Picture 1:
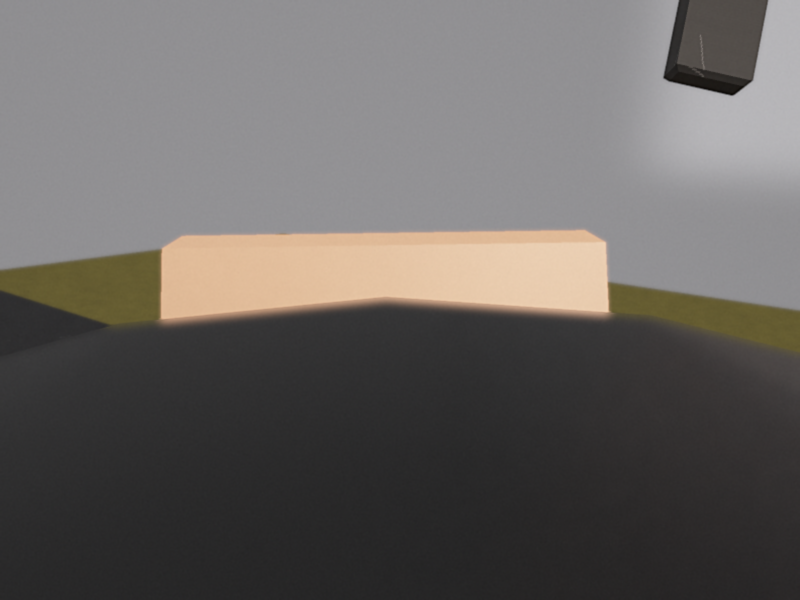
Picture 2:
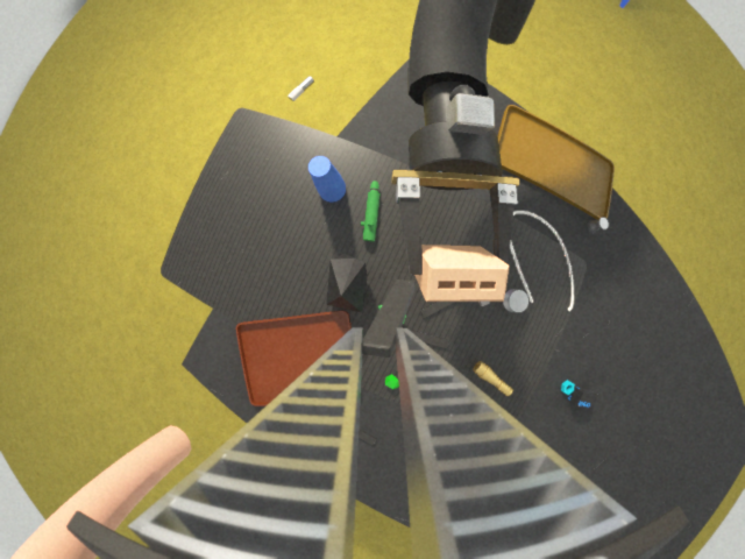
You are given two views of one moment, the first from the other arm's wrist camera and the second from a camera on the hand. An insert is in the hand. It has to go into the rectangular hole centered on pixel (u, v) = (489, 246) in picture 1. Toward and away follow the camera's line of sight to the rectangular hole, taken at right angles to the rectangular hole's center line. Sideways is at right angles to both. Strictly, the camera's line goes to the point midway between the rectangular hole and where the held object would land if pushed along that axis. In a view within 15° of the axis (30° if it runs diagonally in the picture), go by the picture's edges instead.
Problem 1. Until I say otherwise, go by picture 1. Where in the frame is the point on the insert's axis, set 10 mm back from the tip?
[717, 23]

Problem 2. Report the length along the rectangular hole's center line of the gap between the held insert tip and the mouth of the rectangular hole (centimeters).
2.3 cm

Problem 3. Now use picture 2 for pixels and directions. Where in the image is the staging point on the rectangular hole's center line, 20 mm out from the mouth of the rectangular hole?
[453, 295]

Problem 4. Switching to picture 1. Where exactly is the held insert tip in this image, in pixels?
[706, 84]

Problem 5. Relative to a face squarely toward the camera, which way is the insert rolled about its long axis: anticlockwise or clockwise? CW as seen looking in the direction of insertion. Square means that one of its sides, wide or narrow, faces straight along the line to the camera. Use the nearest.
anticlockwise

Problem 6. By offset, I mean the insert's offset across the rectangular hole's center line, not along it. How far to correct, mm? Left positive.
34 mm

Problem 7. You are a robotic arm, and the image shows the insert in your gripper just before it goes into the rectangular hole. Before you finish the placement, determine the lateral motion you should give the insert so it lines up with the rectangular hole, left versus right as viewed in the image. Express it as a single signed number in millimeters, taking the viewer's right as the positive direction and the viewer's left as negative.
-34 mm

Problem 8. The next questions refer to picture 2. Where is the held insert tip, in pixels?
[405, 283]

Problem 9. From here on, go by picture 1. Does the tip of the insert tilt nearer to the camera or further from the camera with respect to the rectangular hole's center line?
nearer

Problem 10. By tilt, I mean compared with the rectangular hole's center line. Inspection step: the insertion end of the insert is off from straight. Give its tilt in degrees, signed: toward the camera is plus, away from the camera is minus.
4°

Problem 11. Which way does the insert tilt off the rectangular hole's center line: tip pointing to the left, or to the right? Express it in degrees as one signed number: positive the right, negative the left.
-13

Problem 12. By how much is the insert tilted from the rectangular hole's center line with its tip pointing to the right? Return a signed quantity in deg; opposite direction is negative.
-13

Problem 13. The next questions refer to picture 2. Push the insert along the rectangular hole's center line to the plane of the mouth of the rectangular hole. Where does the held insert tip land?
[402, 272]

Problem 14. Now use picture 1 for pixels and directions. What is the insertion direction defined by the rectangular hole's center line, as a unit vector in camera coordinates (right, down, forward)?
[0.02, 1.00, -0.09]

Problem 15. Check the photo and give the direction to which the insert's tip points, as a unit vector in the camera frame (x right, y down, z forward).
[-0.22, 0.97, -0.09]

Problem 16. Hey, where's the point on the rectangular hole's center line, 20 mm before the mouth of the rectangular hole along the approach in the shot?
[486, 128]

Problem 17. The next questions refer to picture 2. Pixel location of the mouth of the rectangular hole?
[446, 285]

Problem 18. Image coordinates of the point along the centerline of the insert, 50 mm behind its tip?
[391, 316]

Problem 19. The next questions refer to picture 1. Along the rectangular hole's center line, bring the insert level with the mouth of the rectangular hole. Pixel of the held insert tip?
[714, 232]

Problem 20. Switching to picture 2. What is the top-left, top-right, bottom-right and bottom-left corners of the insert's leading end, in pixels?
[398, 280], [414, 281], [413, 287], [397, 285]
